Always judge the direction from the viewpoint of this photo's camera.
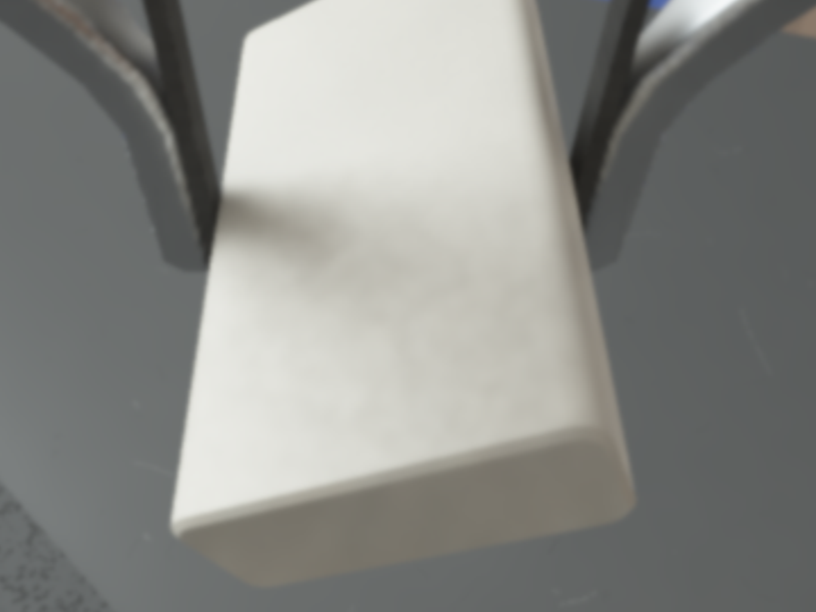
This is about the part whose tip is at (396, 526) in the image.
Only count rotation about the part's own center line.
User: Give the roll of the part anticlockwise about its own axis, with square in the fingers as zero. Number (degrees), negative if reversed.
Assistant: 25
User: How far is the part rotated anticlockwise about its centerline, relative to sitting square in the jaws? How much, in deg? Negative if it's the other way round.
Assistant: 25
